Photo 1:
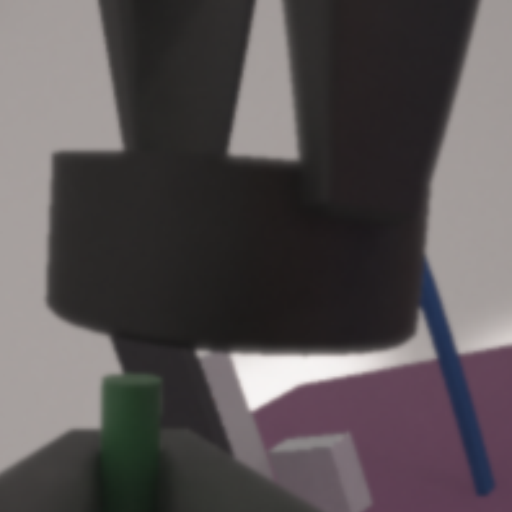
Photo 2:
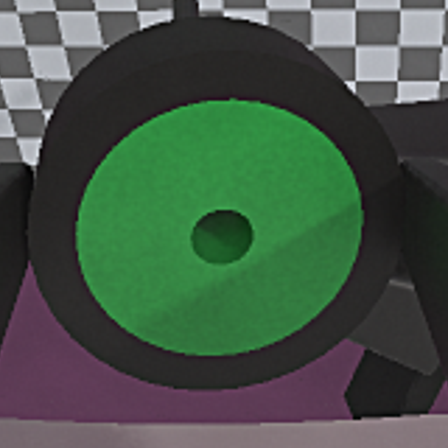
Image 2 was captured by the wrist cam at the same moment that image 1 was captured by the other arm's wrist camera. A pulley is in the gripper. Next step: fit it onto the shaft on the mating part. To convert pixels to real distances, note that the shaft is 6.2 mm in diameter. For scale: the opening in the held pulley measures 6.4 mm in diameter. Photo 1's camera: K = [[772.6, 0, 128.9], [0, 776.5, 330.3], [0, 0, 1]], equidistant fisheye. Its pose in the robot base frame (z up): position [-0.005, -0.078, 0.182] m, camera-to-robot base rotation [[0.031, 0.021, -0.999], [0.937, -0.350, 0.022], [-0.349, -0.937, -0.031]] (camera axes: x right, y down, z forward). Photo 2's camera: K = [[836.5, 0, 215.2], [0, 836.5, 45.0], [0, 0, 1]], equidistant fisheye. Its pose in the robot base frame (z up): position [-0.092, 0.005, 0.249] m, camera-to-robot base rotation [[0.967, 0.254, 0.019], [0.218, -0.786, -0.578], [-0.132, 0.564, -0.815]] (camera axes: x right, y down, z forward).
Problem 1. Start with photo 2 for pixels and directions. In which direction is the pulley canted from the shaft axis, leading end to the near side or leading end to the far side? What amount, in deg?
far side, 1°
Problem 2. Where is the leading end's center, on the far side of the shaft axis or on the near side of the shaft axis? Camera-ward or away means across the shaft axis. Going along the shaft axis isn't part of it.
near side
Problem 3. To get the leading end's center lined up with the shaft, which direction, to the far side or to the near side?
far side
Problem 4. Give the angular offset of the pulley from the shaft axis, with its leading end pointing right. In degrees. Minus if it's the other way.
-4
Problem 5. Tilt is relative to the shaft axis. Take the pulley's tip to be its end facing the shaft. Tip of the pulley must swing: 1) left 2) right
2
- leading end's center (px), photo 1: [231, 316]
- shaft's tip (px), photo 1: [131, 378]
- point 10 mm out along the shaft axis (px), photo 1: [133, 280]
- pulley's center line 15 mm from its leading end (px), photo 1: [241, 175]
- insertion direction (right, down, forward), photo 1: [-0.02, 0.99, 0.12]
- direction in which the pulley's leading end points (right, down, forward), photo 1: [-0.06, 0.98, 0.19]
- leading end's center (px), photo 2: [204, 176]
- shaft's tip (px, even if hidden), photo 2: [207, 233]
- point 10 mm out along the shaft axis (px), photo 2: [211, 272]
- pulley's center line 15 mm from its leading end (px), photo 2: [221, 232]
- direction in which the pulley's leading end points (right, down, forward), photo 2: [-0.13, -0.25, 0.96]
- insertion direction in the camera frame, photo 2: [-0.06, -0.26, 0.96]
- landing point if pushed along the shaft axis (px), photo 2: [202, 156]
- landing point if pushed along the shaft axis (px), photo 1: [229, 374]
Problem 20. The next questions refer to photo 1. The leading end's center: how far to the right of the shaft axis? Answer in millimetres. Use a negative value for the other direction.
10.2
